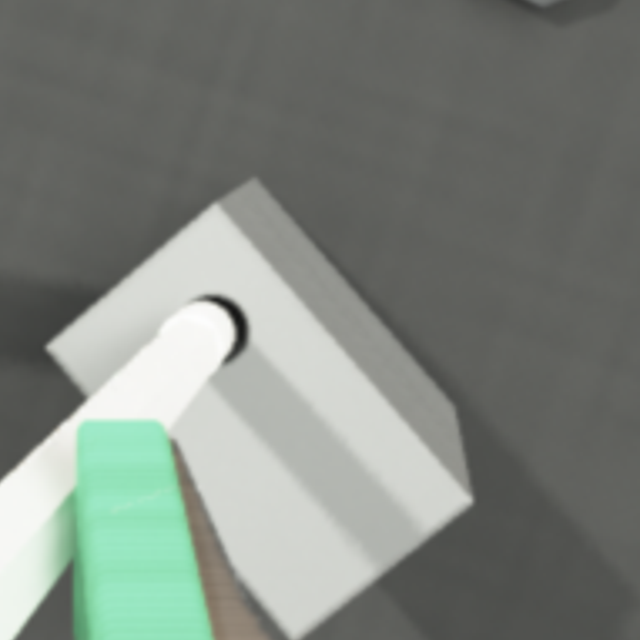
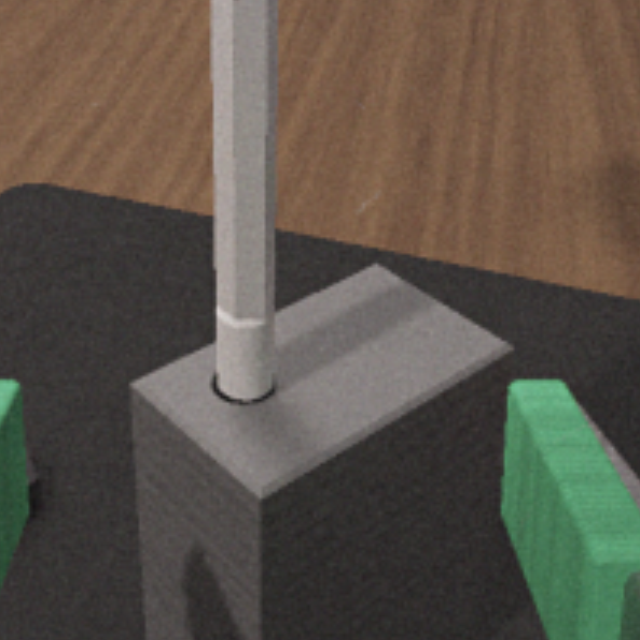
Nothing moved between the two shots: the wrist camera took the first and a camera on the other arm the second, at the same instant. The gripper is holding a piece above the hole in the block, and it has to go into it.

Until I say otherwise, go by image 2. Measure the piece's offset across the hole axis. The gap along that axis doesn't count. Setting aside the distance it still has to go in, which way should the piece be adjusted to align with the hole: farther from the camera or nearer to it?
Farther
